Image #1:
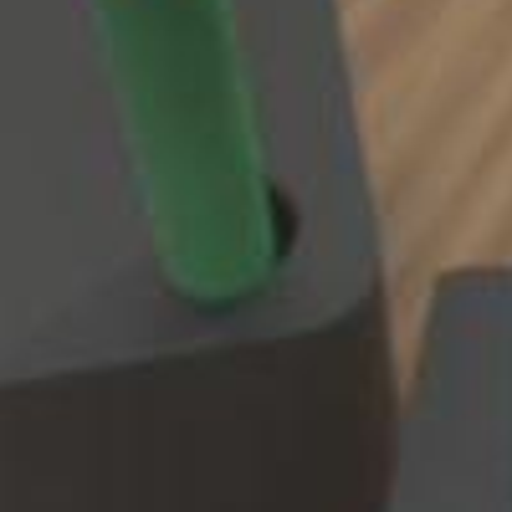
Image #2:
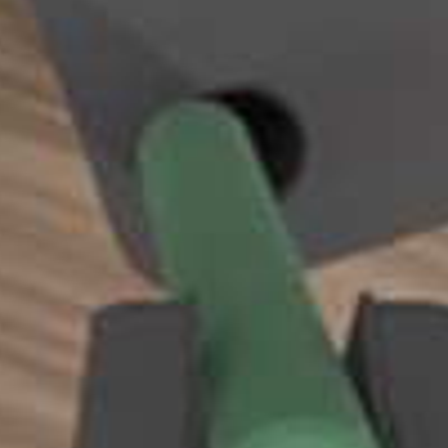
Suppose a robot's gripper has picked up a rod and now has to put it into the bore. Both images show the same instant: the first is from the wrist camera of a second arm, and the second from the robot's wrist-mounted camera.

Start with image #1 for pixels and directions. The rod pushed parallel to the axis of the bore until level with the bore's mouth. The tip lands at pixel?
(220, 259)
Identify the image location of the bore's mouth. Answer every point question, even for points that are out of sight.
(232, 224)
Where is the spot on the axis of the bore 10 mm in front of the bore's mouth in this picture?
(214, 148)
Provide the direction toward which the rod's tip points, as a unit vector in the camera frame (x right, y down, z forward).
[-0.02, 0.60, 0.80]
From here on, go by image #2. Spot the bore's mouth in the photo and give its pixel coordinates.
(236, 151)
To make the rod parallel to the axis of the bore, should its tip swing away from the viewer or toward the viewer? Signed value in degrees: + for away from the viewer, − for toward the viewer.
1
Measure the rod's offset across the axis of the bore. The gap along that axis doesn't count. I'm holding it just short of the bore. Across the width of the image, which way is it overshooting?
To the left.
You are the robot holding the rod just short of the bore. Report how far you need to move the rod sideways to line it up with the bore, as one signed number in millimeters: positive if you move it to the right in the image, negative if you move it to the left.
+3 mm
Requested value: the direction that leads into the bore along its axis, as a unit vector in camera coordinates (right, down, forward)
[0.01, -0.33, 0.95]
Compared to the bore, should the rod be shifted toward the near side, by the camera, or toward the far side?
Toward the far side, 1 mm.
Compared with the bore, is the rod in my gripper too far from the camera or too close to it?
It's too close to the camera.
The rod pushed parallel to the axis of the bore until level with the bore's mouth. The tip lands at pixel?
(193, 150)
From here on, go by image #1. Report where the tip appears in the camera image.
(220, 257)
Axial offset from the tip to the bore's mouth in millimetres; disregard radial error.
0 mm
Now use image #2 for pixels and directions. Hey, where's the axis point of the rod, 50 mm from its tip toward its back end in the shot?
(273, 406)
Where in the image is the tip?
(193, 151)
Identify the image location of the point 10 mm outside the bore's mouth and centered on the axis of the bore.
(250, 188)
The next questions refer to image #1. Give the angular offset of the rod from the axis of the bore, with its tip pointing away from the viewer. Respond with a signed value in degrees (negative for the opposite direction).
0
